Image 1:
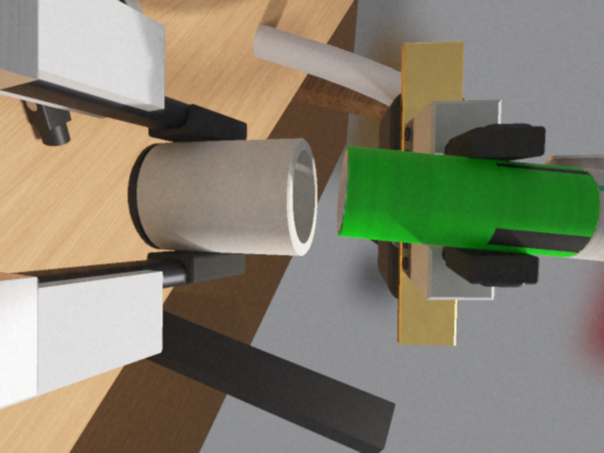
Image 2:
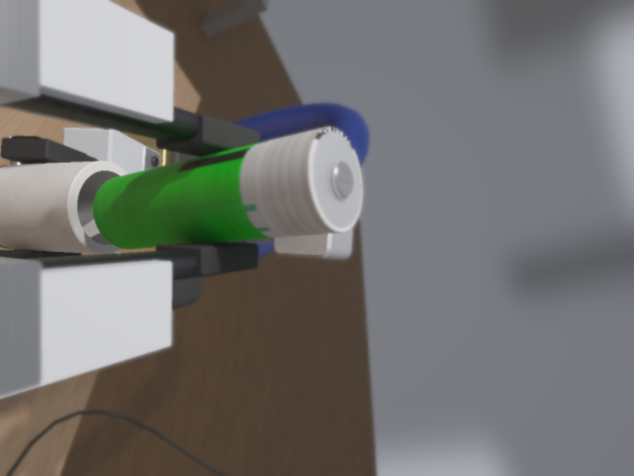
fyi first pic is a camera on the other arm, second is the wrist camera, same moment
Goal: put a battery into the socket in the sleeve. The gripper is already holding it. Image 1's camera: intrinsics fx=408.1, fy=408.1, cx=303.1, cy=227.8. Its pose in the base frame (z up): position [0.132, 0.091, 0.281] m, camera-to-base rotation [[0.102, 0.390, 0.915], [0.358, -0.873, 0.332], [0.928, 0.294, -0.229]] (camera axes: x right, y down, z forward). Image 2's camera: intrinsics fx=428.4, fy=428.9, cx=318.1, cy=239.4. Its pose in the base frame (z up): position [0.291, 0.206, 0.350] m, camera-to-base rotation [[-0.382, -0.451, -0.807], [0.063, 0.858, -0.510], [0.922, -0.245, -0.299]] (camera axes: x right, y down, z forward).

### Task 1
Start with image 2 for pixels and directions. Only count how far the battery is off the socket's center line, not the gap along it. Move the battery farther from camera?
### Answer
Yes
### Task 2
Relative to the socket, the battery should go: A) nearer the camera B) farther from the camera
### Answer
B
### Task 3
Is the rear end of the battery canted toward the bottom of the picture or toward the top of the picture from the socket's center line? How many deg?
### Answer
up, 6°
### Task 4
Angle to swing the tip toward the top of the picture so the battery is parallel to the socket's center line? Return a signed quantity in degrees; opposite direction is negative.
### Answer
6
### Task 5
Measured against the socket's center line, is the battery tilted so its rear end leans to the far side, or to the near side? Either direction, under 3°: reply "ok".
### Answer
near side
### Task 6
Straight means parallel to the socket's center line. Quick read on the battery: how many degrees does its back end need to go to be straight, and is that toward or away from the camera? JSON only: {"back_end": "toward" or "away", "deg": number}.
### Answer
{"back_end": "away", "deg": 14}
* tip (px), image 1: [342, 191]
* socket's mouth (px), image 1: [305, 197]
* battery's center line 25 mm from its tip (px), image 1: [448, 201]
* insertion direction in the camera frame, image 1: [-0.97, -0.02, 0.25]
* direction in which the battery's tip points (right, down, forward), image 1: [-1.00, -0.09, 0.00]
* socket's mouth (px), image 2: [108, 207]
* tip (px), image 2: [128, 212]
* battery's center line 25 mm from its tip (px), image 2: [186, 203]
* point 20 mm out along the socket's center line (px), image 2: [164, 208]
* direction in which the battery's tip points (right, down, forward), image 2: [-0.84, 0.06, 0.54]
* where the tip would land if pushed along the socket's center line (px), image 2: [104, 212]
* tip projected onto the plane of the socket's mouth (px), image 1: [306, 191]
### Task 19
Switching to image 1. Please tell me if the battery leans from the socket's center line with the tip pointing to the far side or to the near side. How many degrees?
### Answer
near side, 14°
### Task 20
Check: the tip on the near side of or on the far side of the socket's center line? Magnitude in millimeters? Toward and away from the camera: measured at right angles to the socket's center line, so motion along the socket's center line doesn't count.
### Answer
far side, 1 mm
